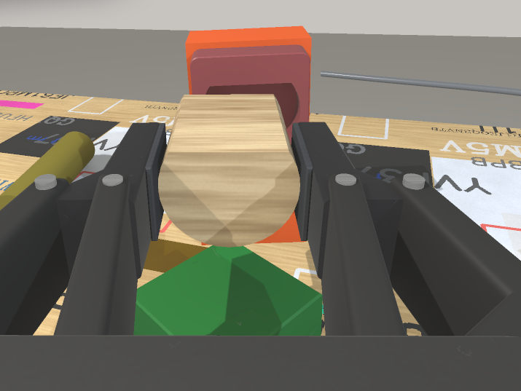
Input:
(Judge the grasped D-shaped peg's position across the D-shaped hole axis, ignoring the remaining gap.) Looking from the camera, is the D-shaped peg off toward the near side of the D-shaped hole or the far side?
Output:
Near side
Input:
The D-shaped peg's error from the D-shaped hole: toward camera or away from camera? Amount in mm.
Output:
Toward camera, 4 mm.
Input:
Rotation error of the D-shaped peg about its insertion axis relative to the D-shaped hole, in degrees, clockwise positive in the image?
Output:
+2.4
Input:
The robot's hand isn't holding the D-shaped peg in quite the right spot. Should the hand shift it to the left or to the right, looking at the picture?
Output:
It should shift it to the right.
